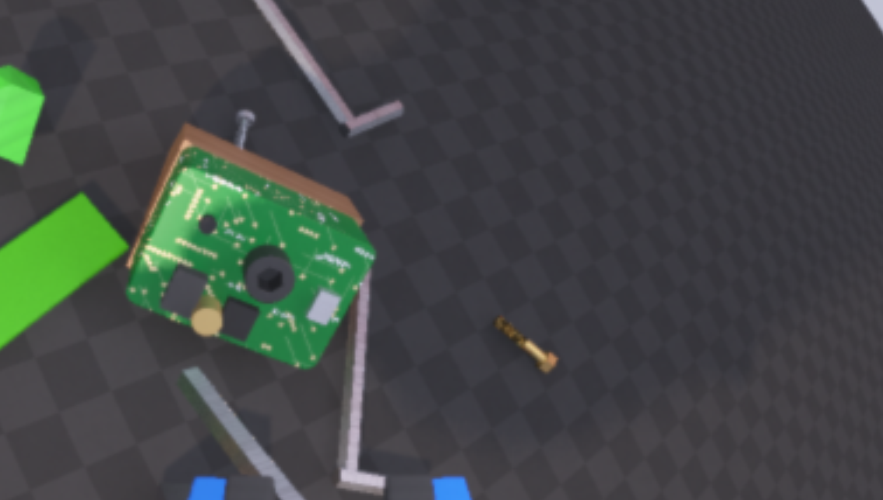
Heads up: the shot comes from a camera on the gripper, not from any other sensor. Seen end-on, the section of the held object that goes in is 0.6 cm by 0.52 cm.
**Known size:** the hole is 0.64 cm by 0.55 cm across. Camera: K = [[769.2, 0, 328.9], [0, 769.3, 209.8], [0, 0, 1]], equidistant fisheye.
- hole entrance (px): (269, 281)
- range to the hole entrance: 17.7 cm
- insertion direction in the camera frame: [-0.17, -0.31, 0.94]
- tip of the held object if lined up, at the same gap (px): (287, 348)
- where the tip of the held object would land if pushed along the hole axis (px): (188, 307)
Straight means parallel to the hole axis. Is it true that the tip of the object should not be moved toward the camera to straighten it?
Yes
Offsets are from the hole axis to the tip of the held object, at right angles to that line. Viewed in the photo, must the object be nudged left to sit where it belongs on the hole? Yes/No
No
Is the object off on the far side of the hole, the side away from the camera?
Yes
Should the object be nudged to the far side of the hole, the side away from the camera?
No
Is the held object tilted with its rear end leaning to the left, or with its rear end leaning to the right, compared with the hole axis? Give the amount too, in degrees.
21° right
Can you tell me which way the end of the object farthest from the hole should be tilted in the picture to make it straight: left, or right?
Left
